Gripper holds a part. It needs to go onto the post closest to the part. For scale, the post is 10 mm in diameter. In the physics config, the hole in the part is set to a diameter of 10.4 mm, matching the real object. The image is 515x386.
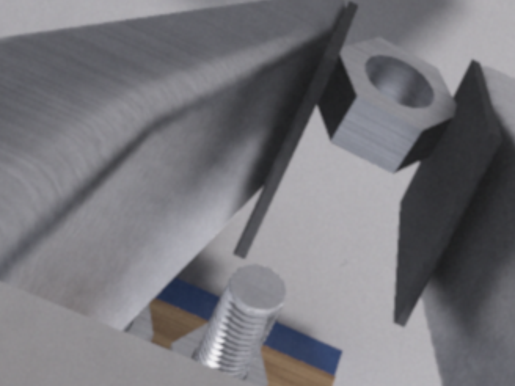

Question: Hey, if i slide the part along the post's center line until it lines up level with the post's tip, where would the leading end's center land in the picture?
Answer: x=276, y=306
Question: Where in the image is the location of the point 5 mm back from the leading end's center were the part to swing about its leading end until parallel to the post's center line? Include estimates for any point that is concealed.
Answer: x=385, y=100
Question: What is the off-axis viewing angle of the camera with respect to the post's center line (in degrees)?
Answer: 40.6°
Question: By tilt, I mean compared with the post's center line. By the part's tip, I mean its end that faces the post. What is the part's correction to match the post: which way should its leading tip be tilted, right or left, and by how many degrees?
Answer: Right, 3.3 degrees
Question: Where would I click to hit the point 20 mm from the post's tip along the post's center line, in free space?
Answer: x=298, y=208
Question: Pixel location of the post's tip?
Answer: x=259, y=286
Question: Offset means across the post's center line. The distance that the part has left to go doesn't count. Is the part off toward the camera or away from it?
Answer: toward
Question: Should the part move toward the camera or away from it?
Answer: away
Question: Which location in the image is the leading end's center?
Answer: x=371, y=126
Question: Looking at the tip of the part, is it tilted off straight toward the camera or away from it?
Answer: Toward
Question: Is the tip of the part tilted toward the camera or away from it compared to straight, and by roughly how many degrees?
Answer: Toward the camera, 4.3°
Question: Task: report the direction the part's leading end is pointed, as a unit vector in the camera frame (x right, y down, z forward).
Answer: [-0.48, 0.70, 0.53]
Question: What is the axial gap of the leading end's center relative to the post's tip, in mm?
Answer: 42.1 mm
